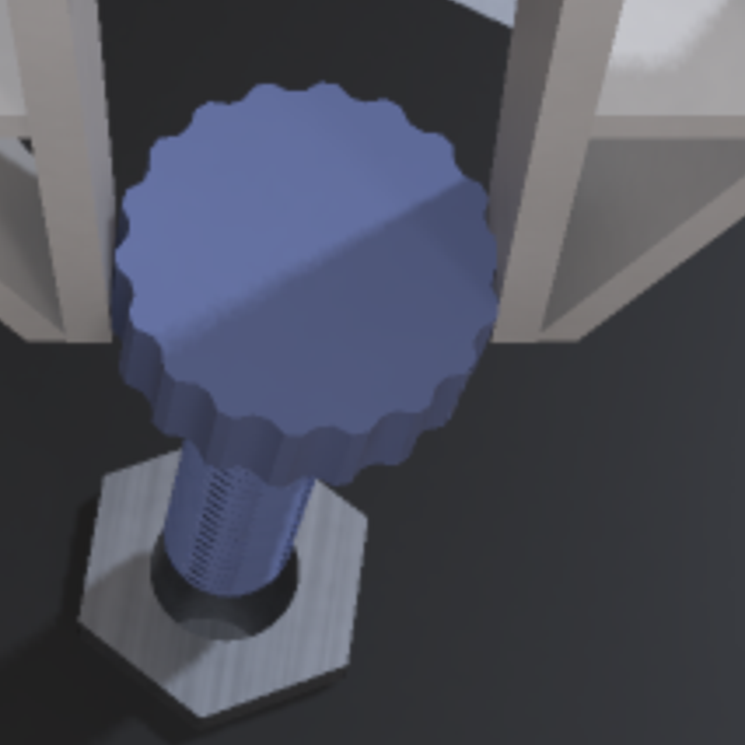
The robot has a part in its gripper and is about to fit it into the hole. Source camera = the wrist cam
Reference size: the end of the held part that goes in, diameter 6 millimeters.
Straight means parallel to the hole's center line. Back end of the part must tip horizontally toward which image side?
Left
